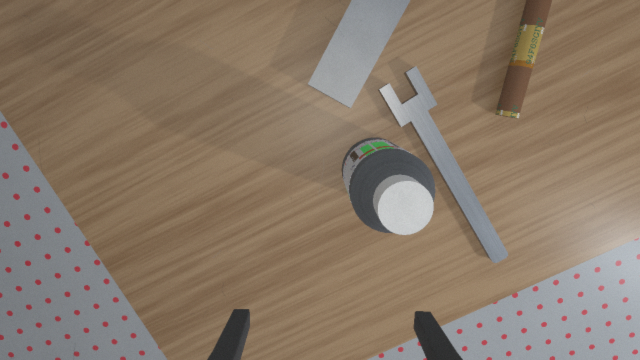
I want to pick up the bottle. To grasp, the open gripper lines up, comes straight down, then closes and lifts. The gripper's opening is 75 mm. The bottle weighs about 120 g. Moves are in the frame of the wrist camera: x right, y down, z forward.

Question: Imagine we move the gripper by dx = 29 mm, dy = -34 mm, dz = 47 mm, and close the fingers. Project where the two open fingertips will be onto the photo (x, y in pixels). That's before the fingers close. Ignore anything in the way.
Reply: (314, 230) and (443, 232)

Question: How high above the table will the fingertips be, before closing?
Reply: 81 mm

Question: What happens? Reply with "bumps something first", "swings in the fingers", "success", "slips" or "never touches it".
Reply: slips

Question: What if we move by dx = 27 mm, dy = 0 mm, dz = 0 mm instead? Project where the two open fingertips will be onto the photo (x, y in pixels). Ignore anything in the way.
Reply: (310, 318) and (473, 320)

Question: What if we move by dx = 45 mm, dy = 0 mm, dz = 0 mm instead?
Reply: (349, 318) and (513, 320)

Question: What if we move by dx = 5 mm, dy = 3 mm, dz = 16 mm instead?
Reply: (266, 313) and (416, 315)

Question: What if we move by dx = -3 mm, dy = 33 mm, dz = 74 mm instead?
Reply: (266, 327) and (382, 328)
